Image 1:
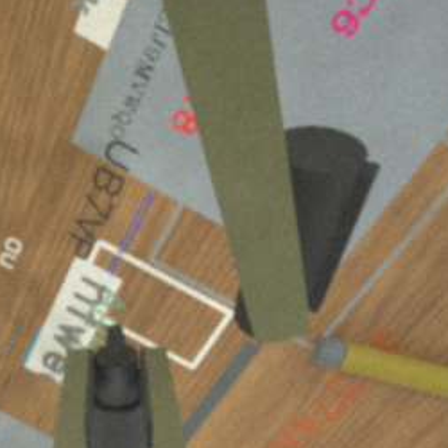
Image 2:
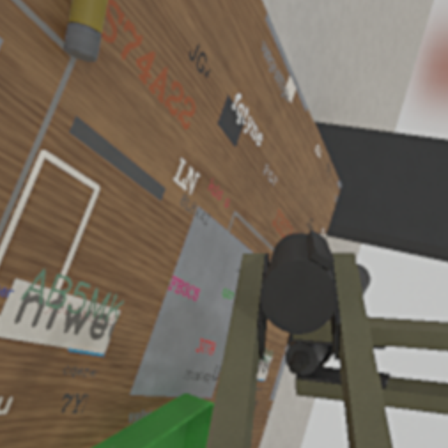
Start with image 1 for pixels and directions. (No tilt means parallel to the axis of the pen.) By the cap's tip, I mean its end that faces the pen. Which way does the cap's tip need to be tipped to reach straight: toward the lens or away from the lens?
Toward the lens, by 15°.
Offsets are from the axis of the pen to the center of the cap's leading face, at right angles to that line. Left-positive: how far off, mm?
-35.1 mm
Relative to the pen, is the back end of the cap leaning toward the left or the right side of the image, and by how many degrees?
Toward the right side, 3 degrees
